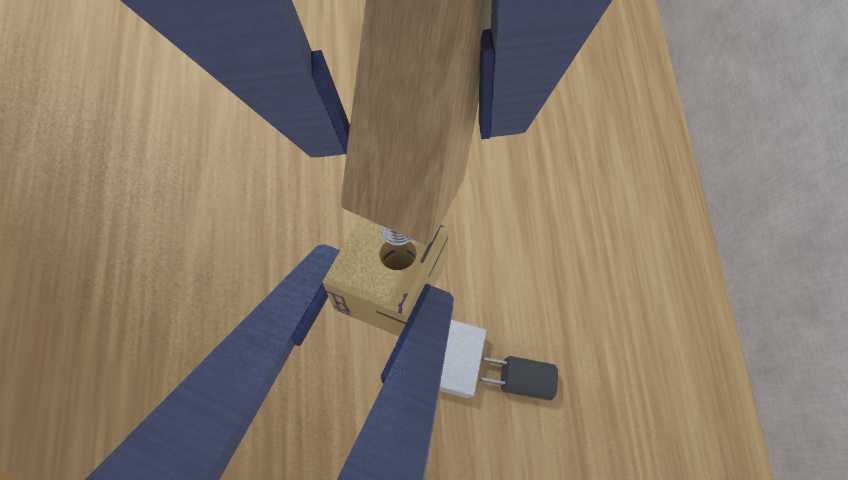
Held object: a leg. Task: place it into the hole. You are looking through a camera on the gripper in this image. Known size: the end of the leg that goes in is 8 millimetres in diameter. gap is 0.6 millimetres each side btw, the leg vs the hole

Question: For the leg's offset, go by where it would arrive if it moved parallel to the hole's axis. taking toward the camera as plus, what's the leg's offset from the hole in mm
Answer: -1.6 mm
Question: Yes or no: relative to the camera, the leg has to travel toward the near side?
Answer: Yes
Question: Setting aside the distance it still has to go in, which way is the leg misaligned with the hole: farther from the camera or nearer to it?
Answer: Farther
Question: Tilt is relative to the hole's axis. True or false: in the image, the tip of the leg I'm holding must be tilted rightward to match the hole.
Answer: True
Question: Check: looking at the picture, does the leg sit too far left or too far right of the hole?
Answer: Too far right
